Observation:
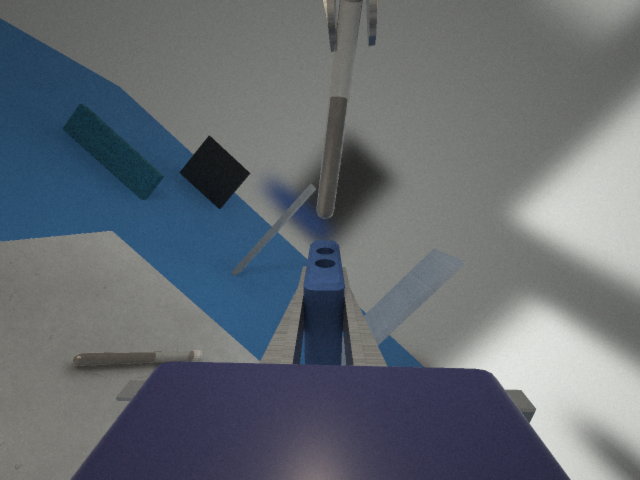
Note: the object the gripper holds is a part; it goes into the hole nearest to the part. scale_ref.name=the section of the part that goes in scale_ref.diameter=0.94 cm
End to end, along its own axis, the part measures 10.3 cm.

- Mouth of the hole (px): [325, 250]
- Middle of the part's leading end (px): [324, 218]
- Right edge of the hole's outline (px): [334, 251]
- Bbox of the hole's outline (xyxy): [316, 247, 334, 254]
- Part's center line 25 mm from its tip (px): [330, 170]
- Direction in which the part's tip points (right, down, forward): [-0.11, 0.93, 0.34]
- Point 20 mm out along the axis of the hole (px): [325, 217]
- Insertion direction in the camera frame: [-0.01, 0.94, 0.33]
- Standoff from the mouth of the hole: 20.5 mm
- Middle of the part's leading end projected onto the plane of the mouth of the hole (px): [323, 253]
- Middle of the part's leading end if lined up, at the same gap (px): [325, 216]

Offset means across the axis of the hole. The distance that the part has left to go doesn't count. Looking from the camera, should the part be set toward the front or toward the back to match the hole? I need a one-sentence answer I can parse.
It should be set toward the back.

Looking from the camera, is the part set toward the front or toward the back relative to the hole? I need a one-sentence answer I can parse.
It is set toward the front.

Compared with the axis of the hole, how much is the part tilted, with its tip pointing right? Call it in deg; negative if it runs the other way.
-6

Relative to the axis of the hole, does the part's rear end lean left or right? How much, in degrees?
6 degrees right

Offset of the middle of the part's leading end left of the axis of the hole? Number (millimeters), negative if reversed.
0.8
